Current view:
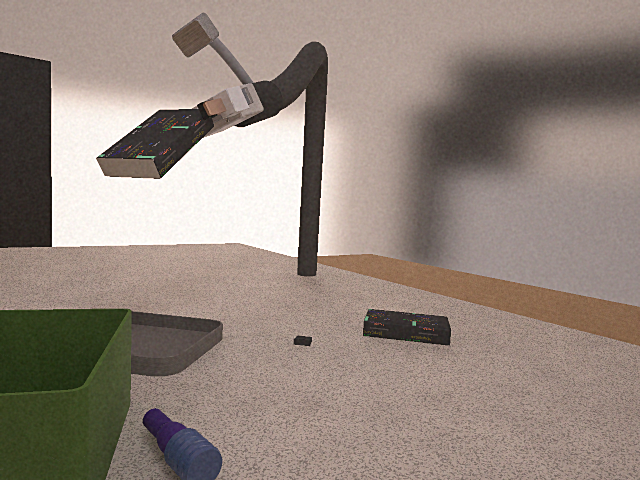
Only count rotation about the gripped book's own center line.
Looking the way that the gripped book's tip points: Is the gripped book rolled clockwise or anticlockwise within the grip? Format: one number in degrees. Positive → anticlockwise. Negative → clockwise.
23
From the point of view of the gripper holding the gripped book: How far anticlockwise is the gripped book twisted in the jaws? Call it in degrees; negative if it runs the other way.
23
